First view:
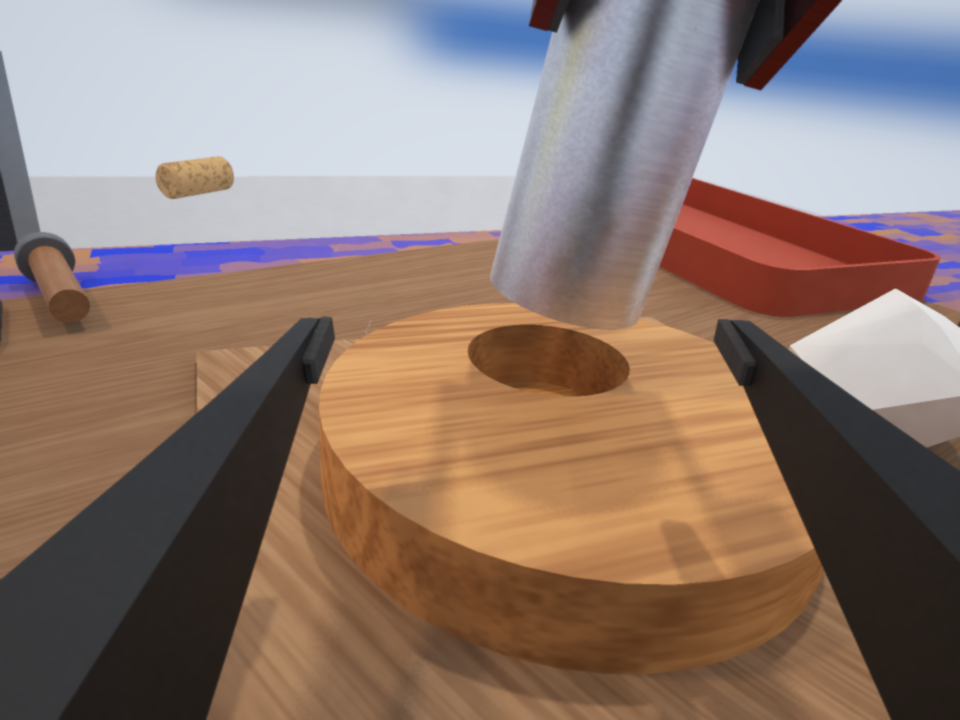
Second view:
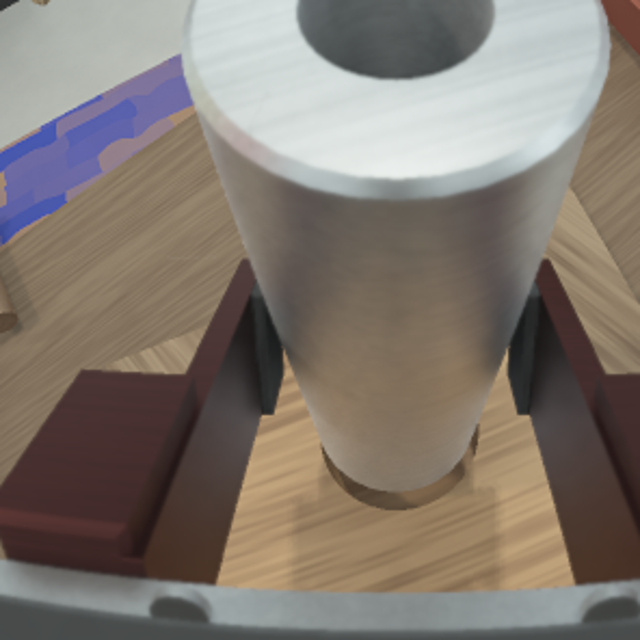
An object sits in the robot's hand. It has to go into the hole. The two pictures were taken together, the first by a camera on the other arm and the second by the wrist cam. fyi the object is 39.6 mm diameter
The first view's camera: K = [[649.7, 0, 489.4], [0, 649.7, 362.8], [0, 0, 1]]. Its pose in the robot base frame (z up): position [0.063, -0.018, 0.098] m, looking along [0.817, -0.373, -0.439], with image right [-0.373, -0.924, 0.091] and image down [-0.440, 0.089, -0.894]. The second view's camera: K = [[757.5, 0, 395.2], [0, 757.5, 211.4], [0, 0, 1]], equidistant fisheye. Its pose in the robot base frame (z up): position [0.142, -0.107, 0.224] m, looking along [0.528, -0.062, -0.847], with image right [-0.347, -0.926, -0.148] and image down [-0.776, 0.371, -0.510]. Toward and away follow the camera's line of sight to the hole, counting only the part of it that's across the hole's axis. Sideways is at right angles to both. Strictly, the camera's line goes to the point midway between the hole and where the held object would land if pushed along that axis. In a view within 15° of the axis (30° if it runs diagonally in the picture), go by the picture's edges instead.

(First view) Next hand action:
Swing the object's top 8° left, pivoting on its tip. Move the object 1.9 mm left. Then slide it straight in.
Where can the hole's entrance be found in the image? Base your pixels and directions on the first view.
(548, 356)
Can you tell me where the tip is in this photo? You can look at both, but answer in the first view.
(564, 294)
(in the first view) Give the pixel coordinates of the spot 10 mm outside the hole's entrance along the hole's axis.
(553, 322)
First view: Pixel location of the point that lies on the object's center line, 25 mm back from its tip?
(594, 199)
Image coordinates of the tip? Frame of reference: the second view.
(395, 414)
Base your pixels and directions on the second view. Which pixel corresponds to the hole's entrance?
(398, 432)
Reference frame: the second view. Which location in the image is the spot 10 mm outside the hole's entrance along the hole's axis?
(392, 422)
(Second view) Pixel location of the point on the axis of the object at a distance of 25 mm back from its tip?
(395, 385)
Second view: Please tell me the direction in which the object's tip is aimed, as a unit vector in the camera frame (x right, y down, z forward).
[0.00, 0.51, 0.86]
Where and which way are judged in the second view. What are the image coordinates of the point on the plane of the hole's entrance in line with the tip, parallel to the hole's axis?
(405, 431)
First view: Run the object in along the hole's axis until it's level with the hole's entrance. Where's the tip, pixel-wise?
(555, 357)
